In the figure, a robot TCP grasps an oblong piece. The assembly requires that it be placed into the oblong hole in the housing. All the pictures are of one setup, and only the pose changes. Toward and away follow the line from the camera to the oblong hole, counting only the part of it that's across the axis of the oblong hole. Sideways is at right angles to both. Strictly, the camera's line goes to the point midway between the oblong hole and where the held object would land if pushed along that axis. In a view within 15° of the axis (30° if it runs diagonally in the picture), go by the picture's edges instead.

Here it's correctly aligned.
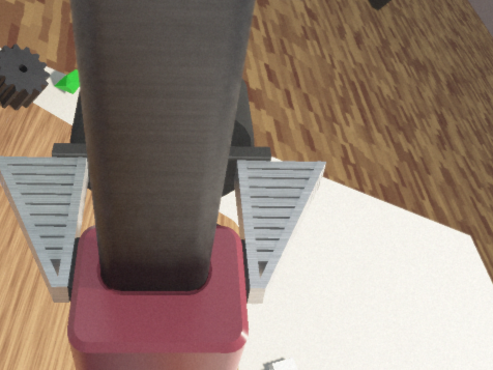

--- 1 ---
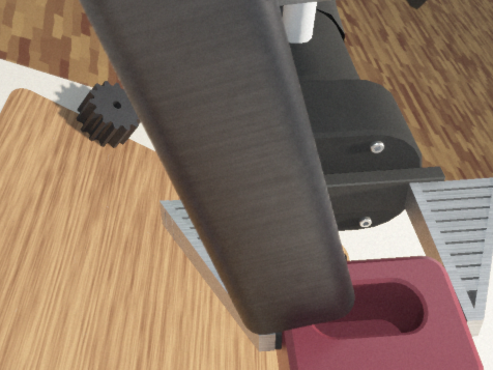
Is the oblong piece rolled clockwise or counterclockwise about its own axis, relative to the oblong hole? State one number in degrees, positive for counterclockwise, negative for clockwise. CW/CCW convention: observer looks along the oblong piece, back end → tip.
2
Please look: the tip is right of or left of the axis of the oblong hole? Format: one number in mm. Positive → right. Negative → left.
-19.1
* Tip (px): (296, 302)
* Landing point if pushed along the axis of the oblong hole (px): (295, 311)

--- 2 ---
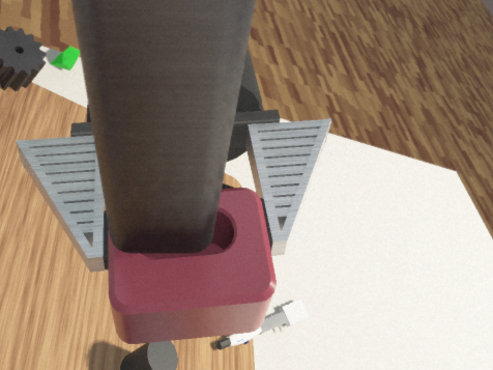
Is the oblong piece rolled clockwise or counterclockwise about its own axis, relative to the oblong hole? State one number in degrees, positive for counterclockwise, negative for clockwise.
-5
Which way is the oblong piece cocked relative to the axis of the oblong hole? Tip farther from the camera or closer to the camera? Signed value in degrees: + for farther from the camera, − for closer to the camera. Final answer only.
2
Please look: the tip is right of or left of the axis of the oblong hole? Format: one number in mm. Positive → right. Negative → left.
-7.3
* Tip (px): (161, 231)
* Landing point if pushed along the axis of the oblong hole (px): (161, 235)

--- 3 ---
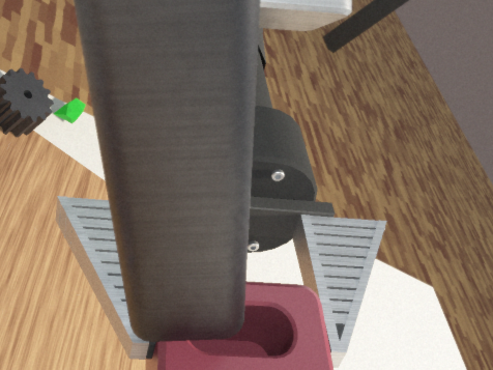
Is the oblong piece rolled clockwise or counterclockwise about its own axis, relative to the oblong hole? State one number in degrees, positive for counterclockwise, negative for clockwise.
0
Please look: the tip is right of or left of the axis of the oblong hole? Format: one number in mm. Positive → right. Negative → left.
-15.6
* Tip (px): (187, 315)
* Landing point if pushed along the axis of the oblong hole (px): (183, 325)
